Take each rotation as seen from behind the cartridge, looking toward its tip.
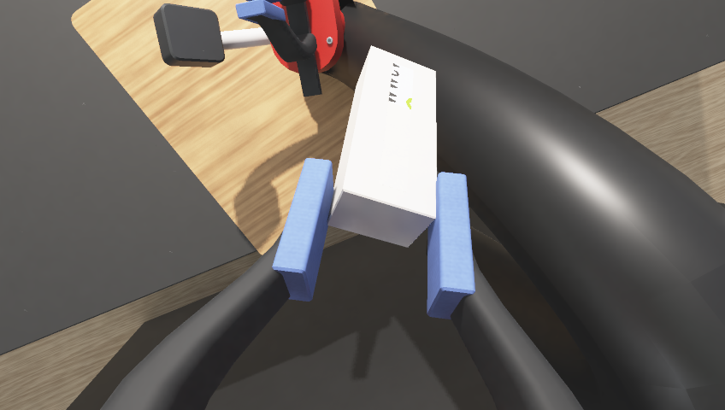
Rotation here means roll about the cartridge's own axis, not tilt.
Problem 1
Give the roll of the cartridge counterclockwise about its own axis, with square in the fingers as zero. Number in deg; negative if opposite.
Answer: -17

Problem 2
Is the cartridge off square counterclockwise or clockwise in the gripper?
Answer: Clockwise
